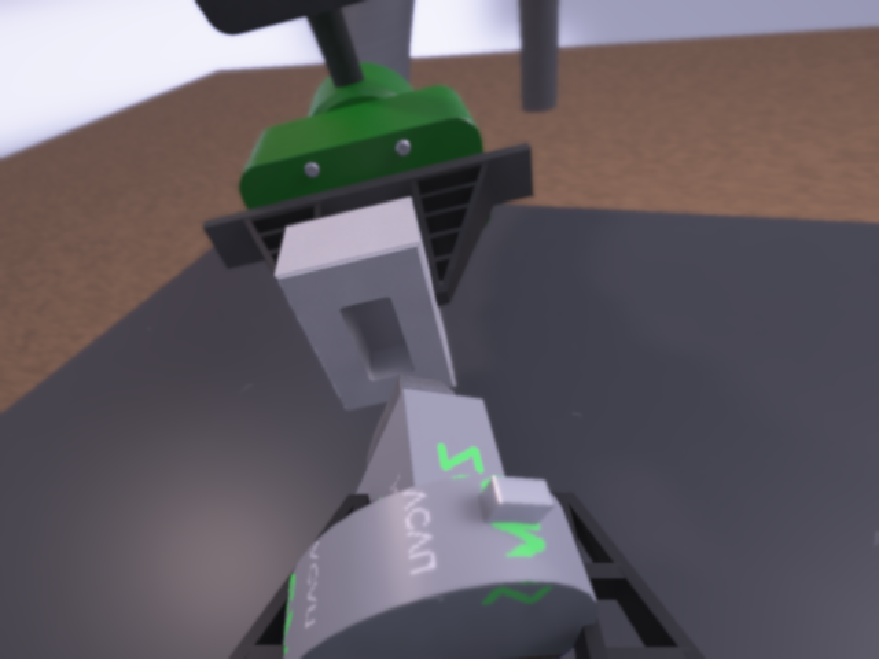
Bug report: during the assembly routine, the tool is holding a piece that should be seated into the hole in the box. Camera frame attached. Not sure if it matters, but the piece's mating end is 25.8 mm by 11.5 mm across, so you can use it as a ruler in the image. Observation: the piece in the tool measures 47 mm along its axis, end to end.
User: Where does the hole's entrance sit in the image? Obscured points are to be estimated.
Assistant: [379, 342]

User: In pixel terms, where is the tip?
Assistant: [405, 410]

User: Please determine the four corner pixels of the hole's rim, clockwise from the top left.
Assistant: [338, 308], [390, 296], [415, 371], [370, 381]

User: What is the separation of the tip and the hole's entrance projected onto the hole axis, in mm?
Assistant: 24.3

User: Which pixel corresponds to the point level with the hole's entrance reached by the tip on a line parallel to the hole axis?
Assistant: [398, 337]

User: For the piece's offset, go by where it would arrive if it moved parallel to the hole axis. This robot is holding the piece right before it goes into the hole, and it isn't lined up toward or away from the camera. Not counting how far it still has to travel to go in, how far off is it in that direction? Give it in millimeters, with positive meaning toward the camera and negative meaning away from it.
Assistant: +1.2 mm

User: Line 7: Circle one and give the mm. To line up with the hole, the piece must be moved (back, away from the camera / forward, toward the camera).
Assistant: Back, away from the camera, 1.2 mm

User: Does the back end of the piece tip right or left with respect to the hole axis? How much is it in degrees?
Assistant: 1.0 degrees right

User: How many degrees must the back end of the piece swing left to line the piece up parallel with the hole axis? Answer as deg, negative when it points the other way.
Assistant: +1.0

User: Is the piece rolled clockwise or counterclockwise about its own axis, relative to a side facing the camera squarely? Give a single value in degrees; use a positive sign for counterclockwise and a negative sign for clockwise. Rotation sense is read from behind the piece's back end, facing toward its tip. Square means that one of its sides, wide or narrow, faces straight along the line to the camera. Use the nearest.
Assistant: -22.0

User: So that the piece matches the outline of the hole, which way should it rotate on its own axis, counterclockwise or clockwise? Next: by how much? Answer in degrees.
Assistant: 31.4 degrees counterclockwise

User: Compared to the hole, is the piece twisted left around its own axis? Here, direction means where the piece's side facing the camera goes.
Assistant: No

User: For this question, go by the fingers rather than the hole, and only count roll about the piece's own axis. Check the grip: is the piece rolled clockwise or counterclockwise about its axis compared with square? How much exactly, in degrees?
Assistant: 23.2 degrees clockwise

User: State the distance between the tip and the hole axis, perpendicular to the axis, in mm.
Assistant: 5.1
